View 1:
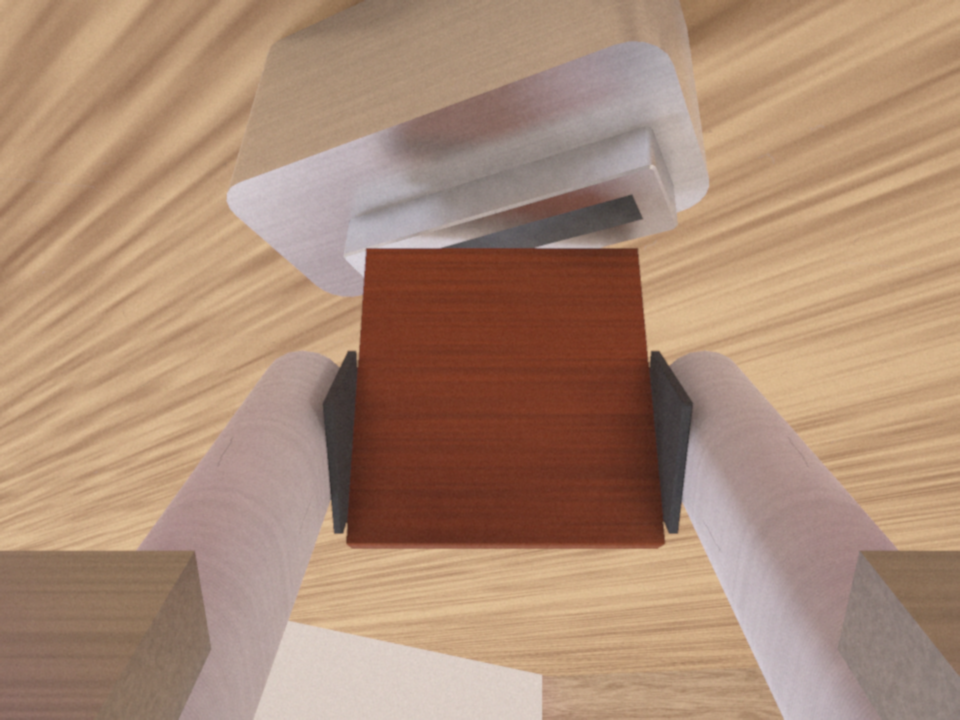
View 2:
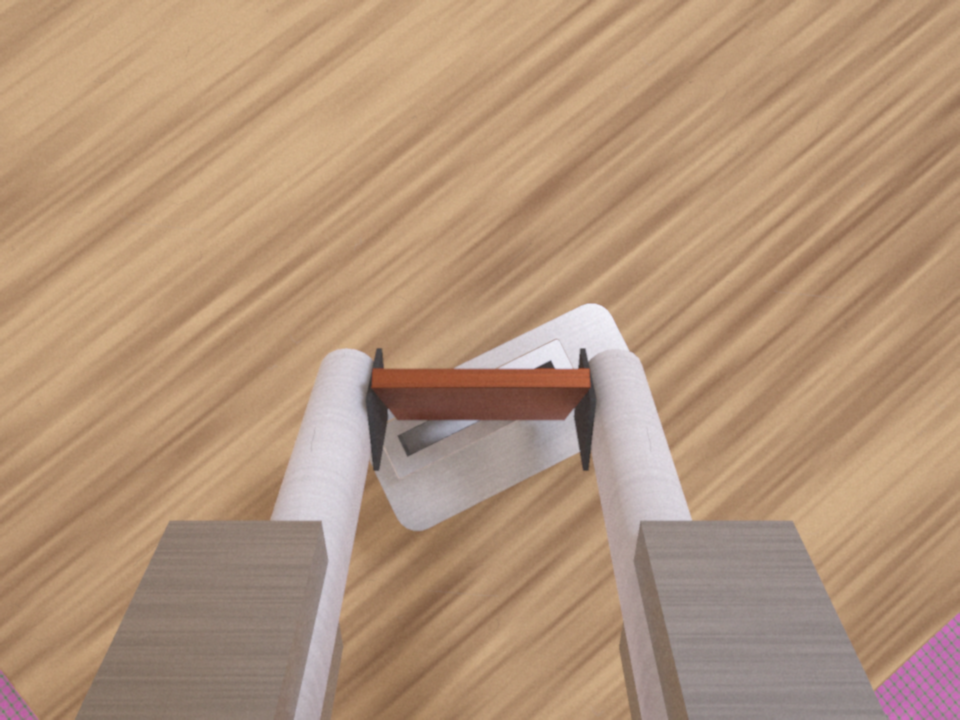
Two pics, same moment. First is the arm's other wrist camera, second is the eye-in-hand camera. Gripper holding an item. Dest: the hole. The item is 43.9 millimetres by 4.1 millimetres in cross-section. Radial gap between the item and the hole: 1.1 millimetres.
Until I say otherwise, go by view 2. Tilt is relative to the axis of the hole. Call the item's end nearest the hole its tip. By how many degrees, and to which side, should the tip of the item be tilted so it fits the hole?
2.6° to the left
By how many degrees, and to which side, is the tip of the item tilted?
2.6° to the right
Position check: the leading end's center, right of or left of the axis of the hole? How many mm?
Right, 0.1 mm
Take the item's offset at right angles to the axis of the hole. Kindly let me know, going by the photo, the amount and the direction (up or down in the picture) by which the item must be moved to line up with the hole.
Up, 1.4 mm
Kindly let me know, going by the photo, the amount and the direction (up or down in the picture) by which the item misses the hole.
Down, 1.4 mm
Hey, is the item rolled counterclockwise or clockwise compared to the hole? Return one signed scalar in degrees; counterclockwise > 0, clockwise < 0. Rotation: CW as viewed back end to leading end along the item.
-26.5
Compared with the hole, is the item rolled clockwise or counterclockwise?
Clockwise
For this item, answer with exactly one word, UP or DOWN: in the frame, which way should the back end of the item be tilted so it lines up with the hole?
DOWN
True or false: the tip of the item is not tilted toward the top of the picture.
True
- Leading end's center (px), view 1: [501, 253]
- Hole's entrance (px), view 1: [502, 243]
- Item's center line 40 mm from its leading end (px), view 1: [504, 497]
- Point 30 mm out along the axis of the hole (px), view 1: [496, 404]
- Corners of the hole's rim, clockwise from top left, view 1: [377, 265], [632, 194], [643, 219], [396, 284]
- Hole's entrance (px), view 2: [479, 407]
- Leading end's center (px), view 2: [481, 412]
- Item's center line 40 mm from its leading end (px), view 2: [481, 384]
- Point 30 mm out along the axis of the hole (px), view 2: [485, 405]
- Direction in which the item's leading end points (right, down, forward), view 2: [0.00, 0.23, 0.97]
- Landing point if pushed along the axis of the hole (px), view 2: [480, 413]
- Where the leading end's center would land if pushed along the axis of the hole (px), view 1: [502, 238]
